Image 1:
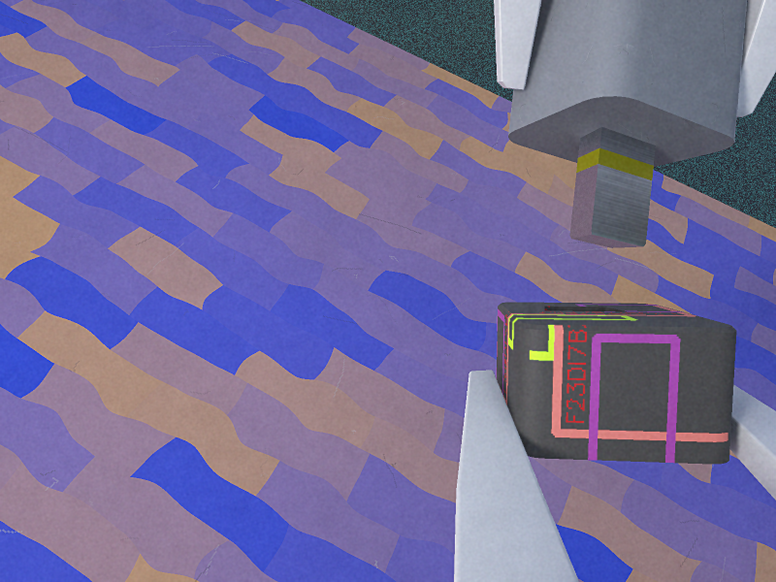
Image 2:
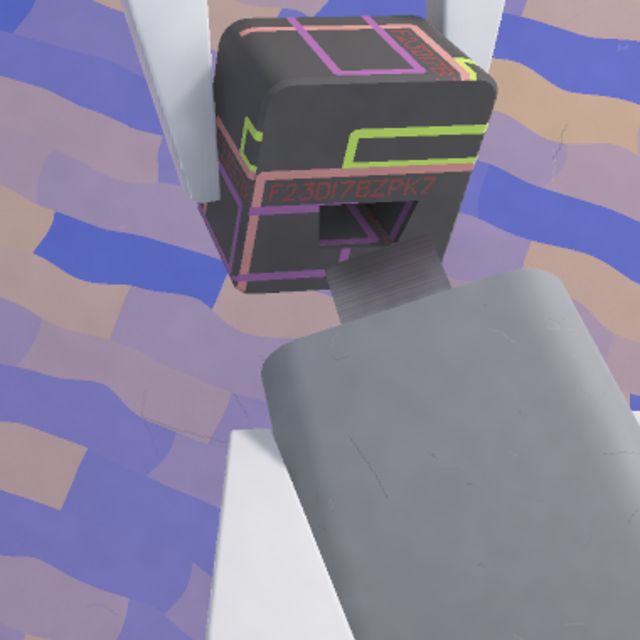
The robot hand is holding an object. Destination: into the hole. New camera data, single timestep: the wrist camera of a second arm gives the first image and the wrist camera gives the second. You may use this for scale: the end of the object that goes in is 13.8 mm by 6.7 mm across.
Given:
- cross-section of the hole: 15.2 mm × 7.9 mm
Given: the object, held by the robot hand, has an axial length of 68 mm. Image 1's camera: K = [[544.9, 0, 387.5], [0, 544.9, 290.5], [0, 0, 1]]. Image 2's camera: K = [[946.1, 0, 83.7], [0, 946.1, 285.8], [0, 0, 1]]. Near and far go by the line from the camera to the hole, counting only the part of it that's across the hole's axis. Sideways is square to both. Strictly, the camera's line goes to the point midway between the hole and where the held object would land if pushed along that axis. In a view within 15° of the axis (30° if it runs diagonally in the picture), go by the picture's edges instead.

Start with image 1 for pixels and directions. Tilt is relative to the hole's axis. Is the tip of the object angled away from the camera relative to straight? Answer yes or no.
no
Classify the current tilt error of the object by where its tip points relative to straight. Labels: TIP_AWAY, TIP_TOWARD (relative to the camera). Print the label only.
TIP_TOWARD
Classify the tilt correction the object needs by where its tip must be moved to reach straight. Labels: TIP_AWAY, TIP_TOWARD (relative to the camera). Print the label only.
TIP_AWAY
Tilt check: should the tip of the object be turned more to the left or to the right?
right
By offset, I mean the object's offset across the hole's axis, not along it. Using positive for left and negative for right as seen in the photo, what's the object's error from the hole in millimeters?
-4.0 mm
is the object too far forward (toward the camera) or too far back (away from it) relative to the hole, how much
too far forward, 1.4 mm
